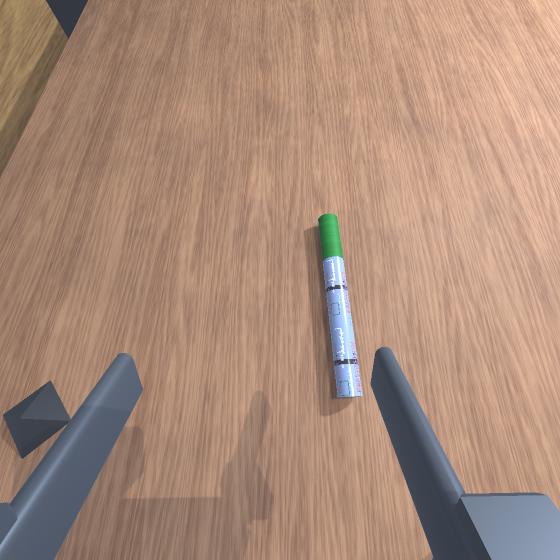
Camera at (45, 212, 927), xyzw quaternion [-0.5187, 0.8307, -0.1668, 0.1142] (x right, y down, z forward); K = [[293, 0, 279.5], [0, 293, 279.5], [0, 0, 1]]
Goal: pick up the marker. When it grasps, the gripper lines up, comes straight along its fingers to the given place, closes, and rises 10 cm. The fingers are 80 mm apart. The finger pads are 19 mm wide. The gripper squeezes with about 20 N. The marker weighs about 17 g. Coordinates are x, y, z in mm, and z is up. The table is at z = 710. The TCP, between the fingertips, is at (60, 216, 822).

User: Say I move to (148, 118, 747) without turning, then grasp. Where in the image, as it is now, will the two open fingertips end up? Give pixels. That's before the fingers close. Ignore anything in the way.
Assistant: (284, 211) and (392, 209)

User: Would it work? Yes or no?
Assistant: No
